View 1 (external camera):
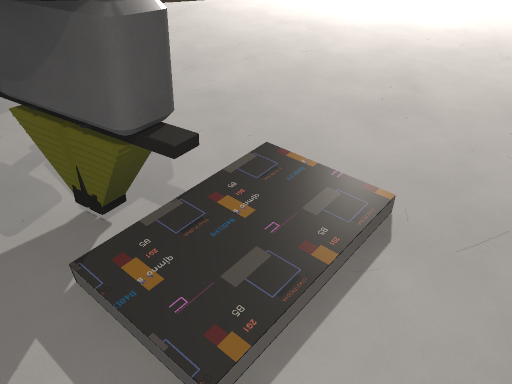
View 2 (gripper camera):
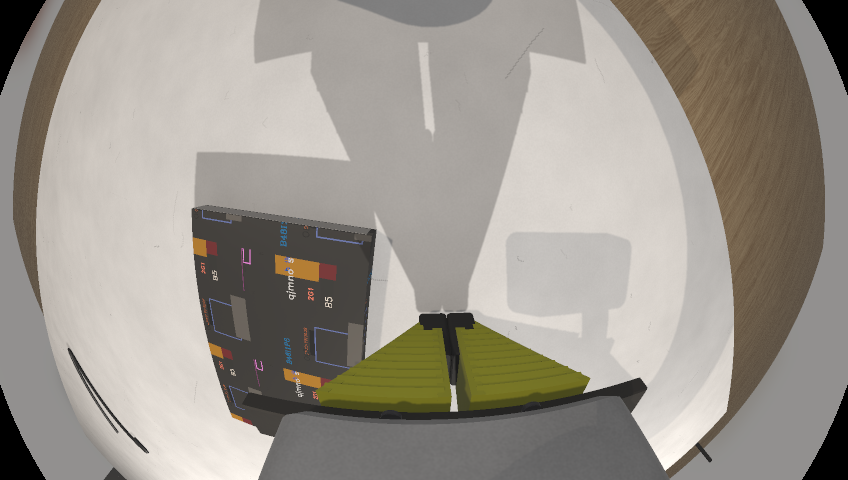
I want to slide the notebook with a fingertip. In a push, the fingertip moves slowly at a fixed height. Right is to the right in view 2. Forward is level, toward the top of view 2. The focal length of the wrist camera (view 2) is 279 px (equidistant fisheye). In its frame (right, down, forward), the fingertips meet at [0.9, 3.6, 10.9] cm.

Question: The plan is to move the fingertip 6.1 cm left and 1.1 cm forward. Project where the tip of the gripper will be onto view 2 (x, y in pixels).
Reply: [297, 300]

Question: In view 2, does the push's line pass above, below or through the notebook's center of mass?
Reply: Above it

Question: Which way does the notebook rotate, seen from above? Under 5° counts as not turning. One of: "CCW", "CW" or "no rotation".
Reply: CCW
